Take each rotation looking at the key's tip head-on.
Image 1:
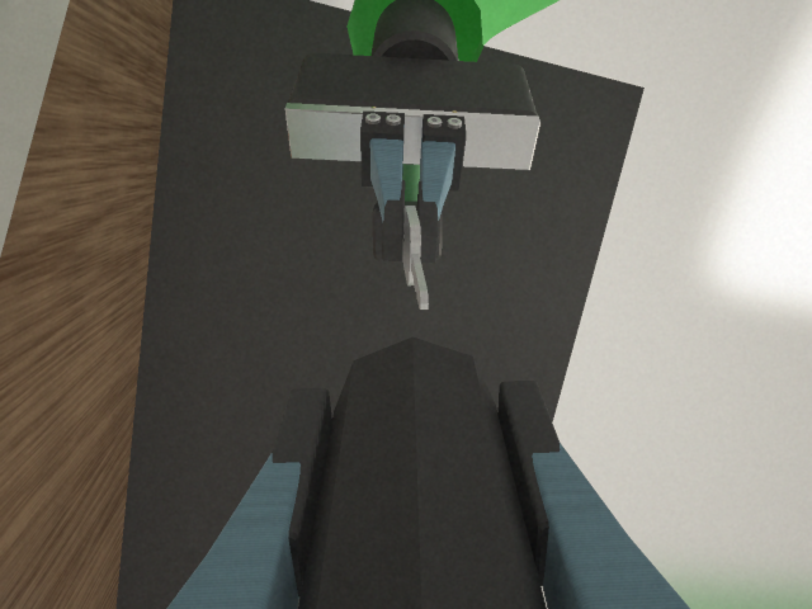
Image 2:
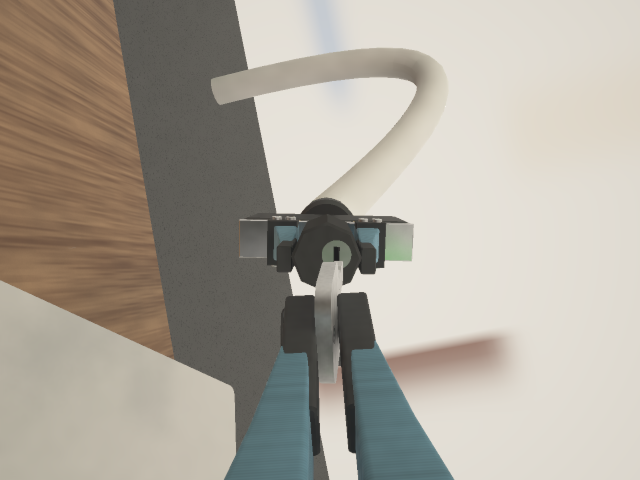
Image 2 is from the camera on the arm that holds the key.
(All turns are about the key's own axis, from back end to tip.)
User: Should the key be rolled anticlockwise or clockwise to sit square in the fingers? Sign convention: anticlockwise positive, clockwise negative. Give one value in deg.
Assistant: -0.2
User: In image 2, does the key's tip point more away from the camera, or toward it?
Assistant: Away
